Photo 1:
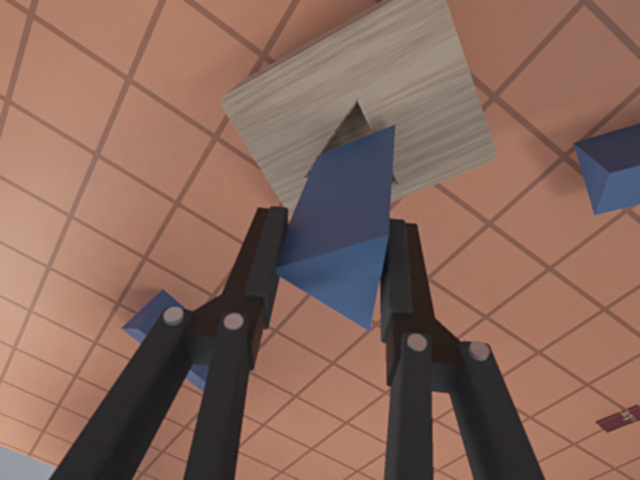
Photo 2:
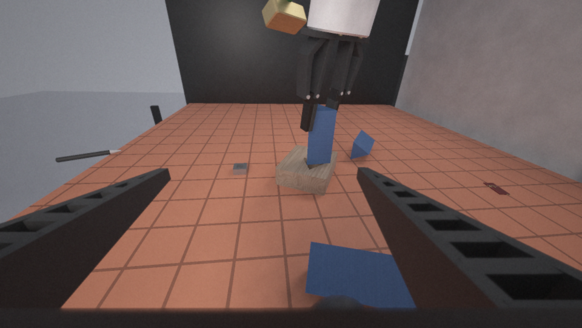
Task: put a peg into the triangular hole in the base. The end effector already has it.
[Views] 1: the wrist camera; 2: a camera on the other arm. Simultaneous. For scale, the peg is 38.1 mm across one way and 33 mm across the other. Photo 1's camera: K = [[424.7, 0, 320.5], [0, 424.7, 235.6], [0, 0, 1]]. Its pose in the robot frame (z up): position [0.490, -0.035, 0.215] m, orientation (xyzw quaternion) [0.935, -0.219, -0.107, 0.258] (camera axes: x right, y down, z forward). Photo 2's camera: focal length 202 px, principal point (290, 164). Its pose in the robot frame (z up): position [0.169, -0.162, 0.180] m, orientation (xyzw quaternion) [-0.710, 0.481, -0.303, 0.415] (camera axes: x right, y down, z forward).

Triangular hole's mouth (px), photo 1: (353, 155)
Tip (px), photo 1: (364, 161)
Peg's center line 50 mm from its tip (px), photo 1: (353, 219)
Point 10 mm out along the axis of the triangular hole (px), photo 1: (352, 163)
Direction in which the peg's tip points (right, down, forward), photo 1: [0.16, -0.56, 0.81]
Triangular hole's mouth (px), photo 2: (313, 162)
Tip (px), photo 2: (316, 160)
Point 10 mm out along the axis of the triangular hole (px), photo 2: (314, 156)
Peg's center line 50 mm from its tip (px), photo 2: (319, 131)
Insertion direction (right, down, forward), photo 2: [-0.03, 0.88, 0.47]
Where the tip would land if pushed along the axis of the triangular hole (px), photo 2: (316, 161)
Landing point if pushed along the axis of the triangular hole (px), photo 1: (364, 159)

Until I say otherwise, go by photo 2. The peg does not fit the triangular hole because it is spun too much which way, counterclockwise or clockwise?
clockwise

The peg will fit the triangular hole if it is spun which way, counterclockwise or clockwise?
counterclockwise

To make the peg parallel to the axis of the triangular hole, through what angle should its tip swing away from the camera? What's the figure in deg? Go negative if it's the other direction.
-5.1

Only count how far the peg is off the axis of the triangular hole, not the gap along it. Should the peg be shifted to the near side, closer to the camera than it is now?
Yes

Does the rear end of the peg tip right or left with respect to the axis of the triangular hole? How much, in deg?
Left, 0.9 degrees

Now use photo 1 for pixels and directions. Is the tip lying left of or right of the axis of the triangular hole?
Right

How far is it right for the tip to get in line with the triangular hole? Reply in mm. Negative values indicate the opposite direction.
-5.4
